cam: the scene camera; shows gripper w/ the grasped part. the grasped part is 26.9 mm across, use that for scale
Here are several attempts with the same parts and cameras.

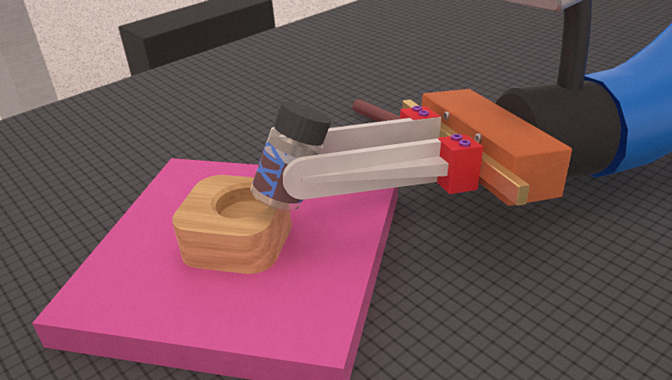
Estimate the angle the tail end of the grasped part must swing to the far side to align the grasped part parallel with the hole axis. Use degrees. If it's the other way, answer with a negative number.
-10
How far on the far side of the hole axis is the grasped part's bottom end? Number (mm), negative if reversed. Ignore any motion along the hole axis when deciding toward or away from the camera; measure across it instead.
-13.3
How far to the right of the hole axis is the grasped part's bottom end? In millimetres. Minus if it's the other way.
+16.5
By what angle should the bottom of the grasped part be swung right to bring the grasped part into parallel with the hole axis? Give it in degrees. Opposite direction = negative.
+26
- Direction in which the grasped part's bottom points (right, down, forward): [-0.35, 0.88, 0.32]

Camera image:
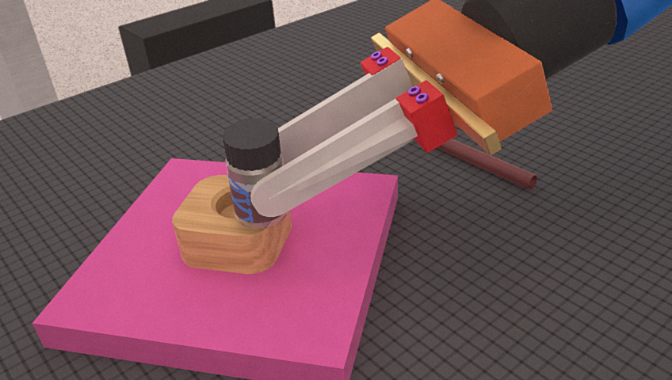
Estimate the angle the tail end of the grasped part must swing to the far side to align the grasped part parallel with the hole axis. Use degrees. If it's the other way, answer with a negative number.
+5
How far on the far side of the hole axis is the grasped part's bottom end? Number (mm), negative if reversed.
-16.8
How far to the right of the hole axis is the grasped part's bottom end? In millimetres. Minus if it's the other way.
+9.1
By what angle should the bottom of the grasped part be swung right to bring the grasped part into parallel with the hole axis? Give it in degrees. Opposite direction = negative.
+1
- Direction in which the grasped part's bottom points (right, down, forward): [0.03, 0.77, 0.64]

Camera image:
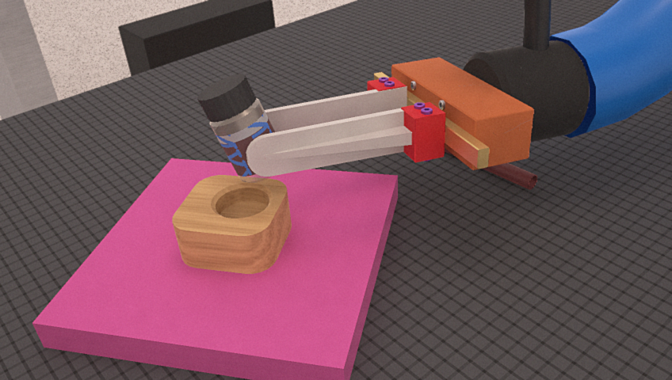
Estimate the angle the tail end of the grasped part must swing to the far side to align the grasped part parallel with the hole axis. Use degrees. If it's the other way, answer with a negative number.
-8
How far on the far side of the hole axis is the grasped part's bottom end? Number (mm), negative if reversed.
+0.6
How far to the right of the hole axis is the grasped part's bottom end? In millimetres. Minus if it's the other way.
+14.3
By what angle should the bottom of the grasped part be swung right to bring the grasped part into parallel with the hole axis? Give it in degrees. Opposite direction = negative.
-17
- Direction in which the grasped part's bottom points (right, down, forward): [0.38, 0.80, 0.47]

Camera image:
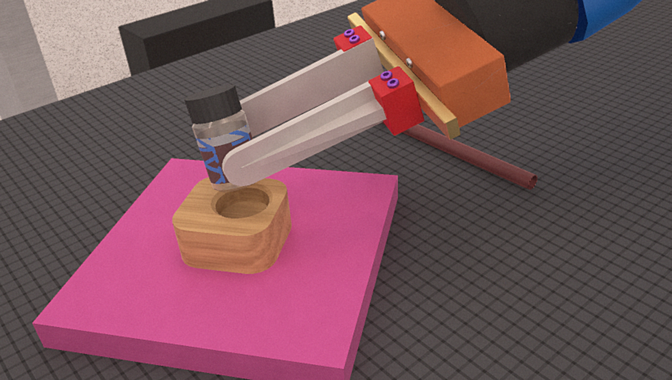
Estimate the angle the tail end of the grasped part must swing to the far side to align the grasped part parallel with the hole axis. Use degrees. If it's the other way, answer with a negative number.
-16
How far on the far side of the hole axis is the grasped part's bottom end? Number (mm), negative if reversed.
-0.2
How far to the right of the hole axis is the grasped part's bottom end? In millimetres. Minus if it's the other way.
0.0
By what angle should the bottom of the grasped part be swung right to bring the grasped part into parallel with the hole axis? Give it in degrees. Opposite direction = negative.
-7
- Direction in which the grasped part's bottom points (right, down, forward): [0.24, 0.91, 0.34]
